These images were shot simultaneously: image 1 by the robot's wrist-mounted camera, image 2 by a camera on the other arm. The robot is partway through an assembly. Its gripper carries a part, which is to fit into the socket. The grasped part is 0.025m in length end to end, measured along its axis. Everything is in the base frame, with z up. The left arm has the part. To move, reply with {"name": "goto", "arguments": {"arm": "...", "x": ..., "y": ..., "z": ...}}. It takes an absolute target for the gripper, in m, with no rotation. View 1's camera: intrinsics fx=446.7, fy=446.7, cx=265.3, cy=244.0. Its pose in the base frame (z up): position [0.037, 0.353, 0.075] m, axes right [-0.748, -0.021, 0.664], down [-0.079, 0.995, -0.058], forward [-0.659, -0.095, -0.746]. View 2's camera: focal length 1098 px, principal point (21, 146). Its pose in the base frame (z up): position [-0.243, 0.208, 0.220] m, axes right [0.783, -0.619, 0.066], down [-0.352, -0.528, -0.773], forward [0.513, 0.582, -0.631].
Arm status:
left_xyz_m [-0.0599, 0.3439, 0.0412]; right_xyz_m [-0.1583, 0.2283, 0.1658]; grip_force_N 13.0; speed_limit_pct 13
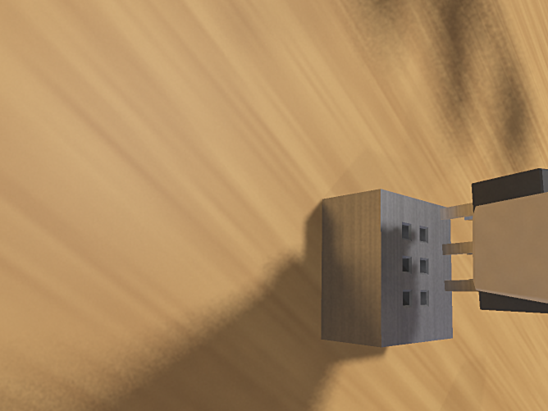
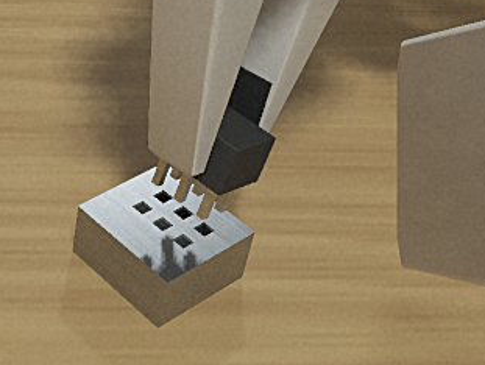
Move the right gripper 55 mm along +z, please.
{"name": "goto", "arguments": {"arm": "right", "x": -0.1583, "y": 0.2283, "z": 0.2208}}

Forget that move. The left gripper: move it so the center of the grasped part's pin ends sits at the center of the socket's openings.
{"name": "goto", "arguments": {"arm": "left", "x": -0.0600, "y": 0.3473, "z": 0.0306}}
